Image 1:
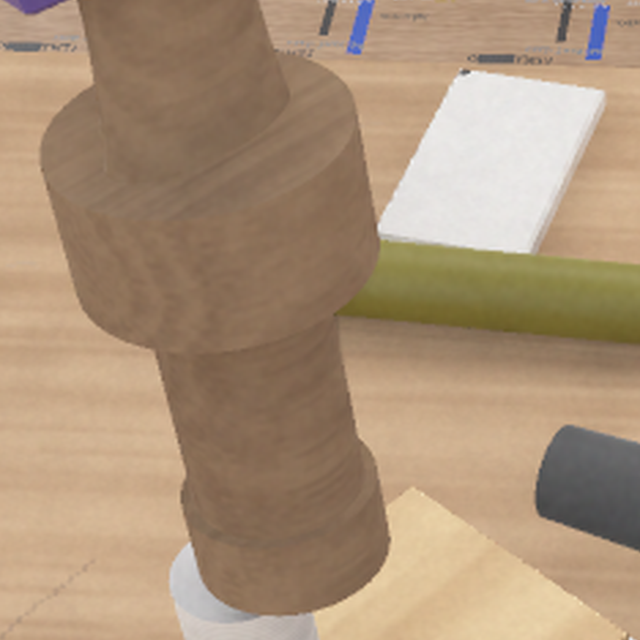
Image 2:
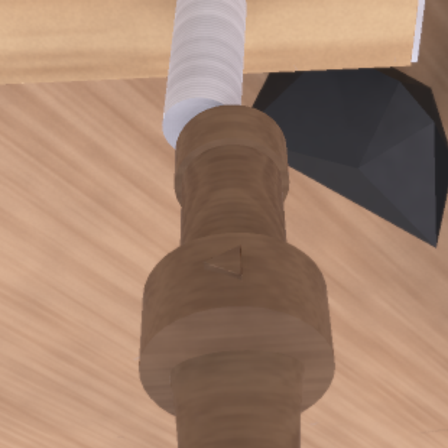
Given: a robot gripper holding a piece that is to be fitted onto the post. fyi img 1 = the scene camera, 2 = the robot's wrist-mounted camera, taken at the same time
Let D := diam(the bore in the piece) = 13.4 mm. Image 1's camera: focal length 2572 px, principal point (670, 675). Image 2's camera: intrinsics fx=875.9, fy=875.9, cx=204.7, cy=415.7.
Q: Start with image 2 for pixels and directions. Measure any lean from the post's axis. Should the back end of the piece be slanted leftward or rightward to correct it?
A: It should be slanted leftward.
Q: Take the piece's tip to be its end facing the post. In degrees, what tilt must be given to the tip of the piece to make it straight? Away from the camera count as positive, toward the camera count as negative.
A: -7°
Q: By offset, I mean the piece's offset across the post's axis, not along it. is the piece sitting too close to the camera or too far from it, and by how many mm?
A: too far from the camera, 2.9 mm
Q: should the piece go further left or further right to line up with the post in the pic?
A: further left
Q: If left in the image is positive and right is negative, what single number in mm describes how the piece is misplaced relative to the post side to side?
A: -5.0 mm
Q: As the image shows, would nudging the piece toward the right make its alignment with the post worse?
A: Yes
